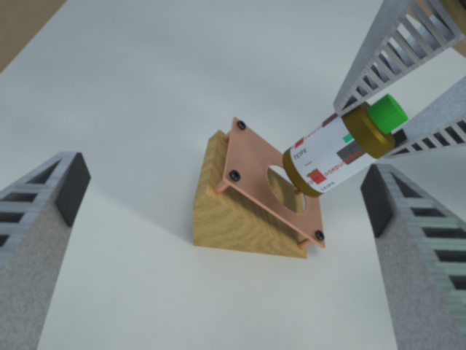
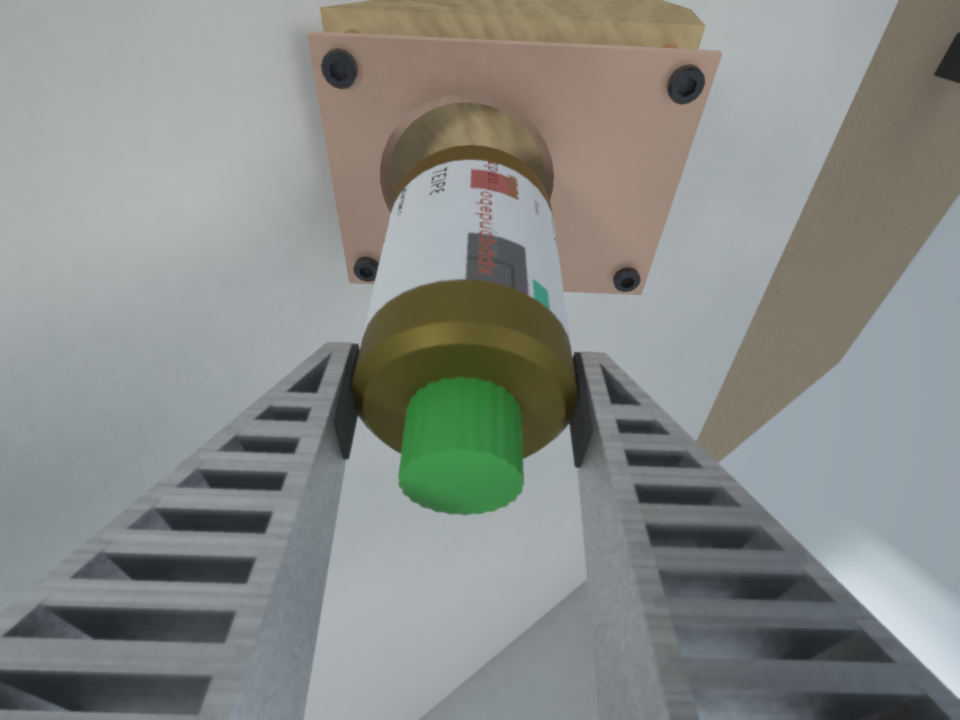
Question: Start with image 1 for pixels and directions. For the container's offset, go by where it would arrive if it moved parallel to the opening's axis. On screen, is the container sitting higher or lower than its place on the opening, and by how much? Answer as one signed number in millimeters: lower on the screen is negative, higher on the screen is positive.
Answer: +2.2 mm
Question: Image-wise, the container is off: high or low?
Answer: High
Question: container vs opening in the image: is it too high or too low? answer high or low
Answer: high
